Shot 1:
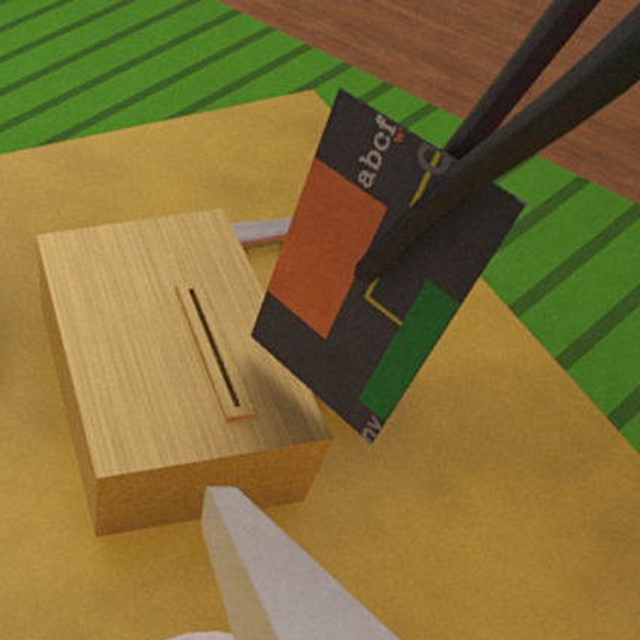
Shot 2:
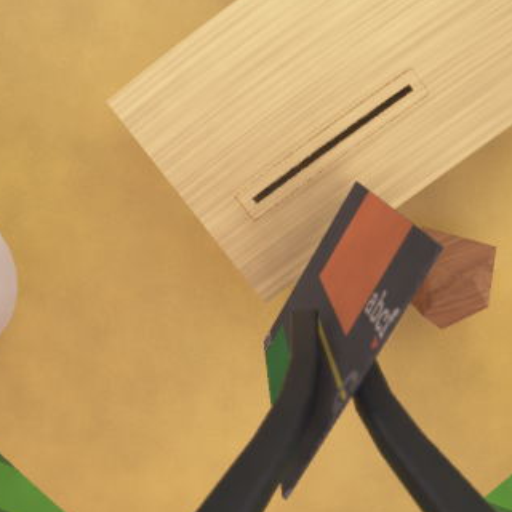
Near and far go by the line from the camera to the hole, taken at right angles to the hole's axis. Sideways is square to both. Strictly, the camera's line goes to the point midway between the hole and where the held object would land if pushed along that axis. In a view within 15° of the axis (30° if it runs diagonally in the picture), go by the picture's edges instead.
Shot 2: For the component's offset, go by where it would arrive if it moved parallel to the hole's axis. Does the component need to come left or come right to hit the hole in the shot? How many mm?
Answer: Right, 6.5 mm
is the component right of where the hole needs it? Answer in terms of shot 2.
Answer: no
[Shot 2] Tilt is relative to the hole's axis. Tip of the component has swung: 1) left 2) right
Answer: 1
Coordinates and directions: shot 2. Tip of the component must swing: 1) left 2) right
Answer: 2
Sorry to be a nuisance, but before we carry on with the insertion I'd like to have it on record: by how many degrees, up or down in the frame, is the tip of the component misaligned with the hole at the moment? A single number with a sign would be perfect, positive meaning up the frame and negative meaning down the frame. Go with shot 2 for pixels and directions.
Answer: +3°
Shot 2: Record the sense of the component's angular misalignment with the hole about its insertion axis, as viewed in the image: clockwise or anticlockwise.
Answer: anticlockwise
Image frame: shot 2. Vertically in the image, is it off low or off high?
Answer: Low
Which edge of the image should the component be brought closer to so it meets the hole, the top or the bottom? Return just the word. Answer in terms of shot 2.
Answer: top
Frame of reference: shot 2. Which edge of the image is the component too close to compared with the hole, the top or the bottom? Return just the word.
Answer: bottom
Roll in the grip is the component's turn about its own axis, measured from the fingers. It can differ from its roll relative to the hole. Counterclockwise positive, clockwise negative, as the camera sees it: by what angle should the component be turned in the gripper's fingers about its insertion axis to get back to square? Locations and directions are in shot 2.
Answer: 31°
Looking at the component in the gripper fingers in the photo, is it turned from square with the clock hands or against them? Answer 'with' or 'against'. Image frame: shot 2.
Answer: with
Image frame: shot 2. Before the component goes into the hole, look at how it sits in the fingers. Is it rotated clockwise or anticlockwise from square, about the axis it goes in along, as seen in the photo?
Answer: It's rotated clockwise from square.
